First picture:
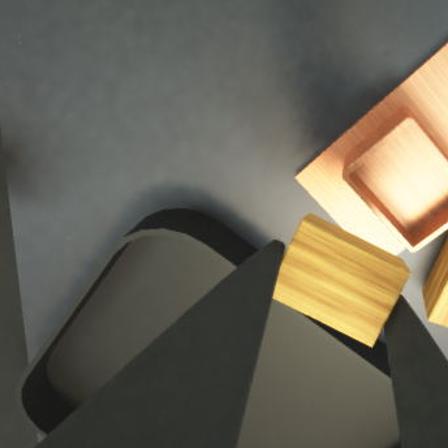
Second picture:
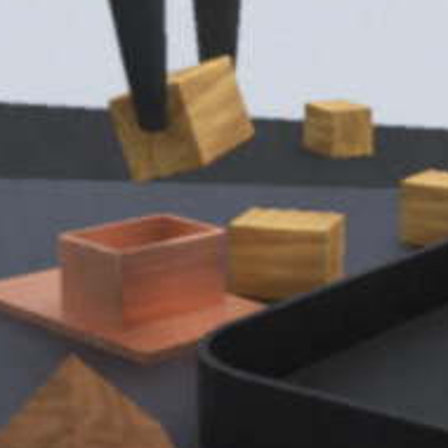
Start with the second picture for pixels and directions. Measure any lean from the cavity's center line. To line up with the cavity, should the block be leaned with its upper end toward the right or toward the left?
Its upper end should be leaned toward the right.

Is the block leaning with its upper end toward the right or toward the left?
Its upper end is leaning toward the left.

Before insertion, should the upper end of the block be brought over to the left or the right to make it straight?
right

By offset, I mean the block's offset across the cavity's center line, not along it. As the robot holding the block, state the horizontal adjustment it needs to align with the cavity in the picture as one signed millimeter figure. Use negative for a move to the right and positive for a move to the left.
+16.2 mm

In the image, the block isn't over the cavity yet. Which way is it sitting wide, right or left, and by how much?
Right, 16.2 mm

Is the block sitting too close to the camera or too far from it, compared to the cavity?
Too close
